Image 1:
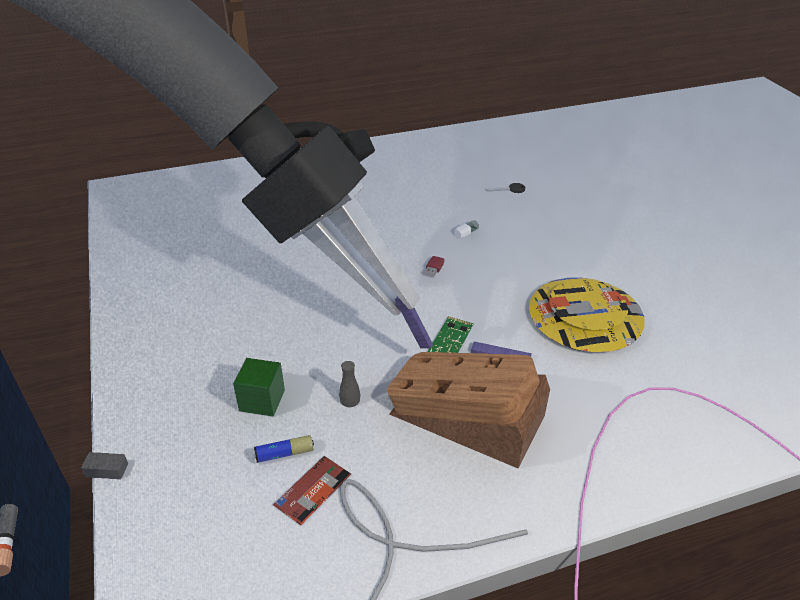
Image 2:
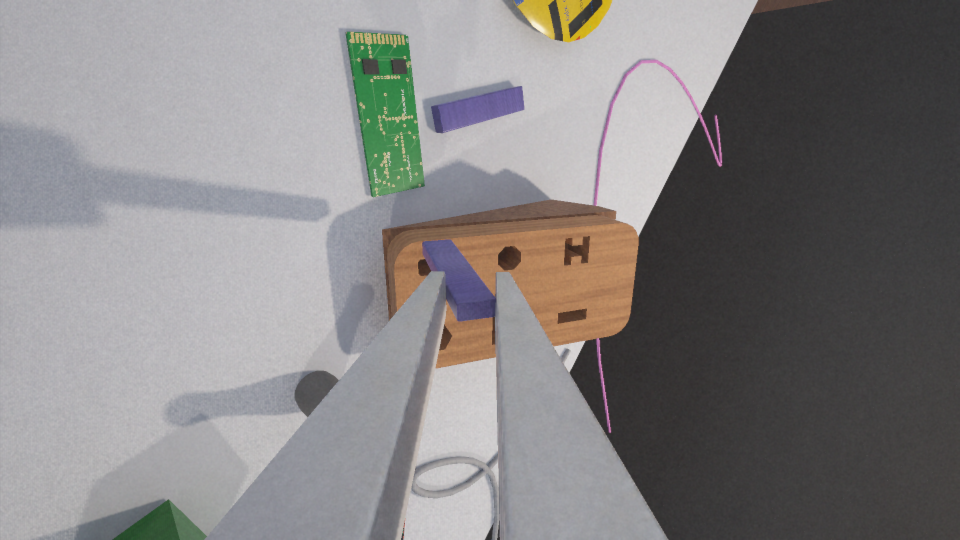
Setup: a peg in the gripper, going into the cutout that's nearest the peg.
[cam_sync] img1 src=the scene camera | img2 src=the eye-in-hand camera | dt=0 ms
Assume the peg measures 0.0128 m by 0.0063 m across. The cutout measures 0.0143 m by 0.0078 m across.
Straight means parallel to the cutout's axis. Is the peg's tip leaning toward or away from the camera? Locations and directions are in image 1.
It's leaning away from the camera.
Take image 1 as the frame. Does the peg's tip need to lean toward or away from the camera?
It needs to lean toward the camera.
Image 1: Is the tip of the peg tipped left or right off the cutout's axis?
right
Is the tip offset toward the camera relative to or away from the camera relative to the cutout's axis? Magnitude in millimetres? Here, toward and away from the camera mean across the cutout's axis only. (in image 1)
away, 8 mm
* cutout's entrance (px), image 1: [424, 359]
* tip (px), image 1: [426, 346]
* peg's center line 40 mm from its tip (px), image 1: [409, 314]
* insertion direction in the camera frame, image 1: [0.34, 0.82, 0.46]
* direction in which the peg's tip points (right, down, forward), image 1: [0.41, 0.78, 0.48]
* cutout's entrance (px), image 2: [433, 266]
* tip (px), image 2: [437, 247]
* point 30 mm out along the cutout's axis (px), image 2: [452, 288]
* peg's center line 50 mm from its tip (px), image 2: [468, 296]
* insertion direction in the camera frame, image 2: [-0.33, -0.30, 0.89]
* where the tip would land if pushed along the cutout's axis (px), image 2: [432, 242]
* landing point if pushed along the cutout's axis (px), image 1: [429, 352]
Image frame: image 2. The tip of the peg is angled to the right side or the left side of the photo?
It is angled to the right side.
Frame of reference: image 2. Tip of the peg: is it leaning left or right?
Right.
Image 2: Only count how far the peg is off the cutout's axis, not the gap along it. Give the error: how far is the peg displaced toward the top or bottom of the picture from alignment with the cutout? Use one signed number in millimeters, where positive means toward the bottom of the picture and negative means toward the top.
-11 mm
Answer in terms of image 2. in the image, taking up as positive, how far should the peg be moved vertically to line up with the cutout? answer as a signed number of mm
-11 mm
